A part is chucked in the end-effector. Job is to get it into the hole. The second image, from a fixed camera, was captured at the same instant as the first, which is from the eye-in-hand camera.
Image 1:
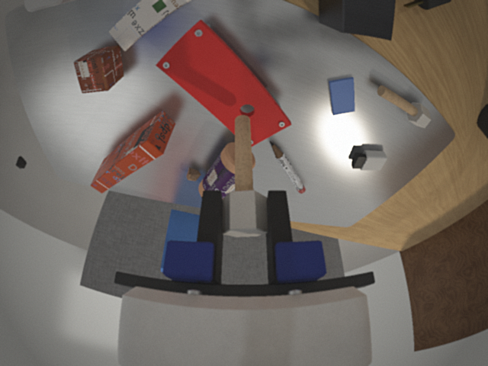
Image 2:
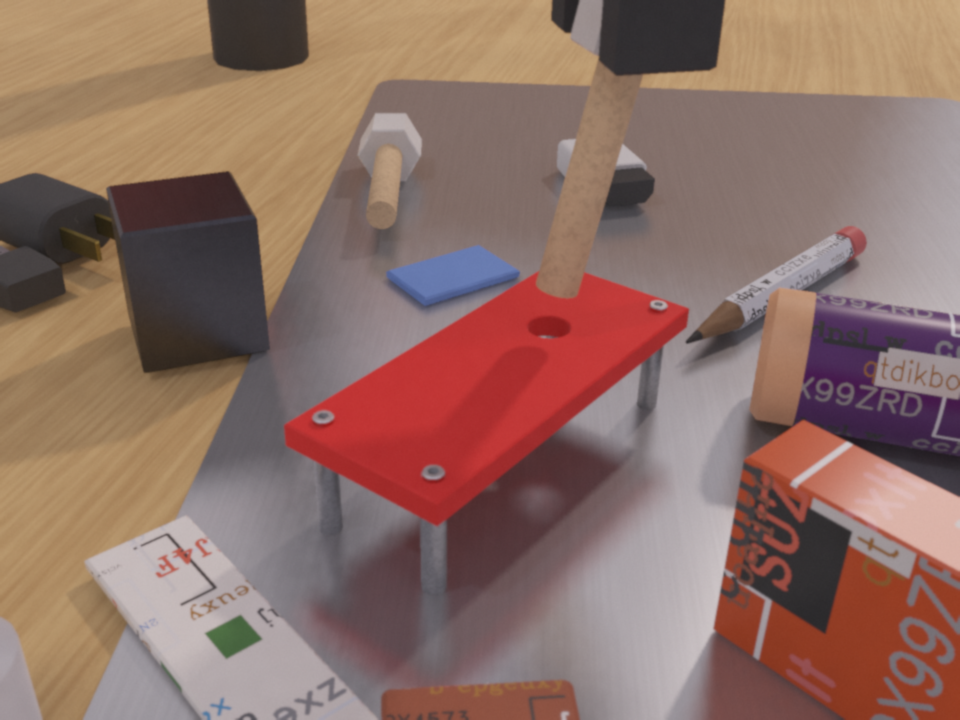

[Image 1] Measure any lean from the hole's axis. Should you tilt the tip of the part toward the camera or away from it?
away
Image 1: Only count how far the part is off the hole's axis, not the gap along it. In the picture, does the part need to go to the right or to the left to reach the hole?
It needs to go to the right.
